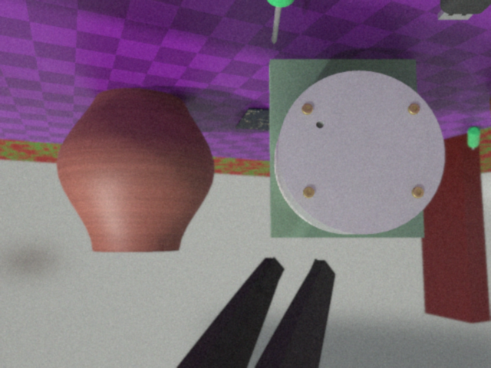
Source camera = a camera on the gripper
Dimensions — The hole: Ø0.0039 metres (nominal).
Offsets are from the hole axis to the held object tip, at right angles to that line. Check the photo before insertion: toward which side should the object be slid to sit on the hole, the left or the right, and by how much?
The right, 33.4 mm
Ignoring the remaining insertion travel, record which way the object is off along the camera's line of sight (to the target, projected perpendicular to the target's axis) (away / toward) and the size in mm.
Away, 15.8 mm
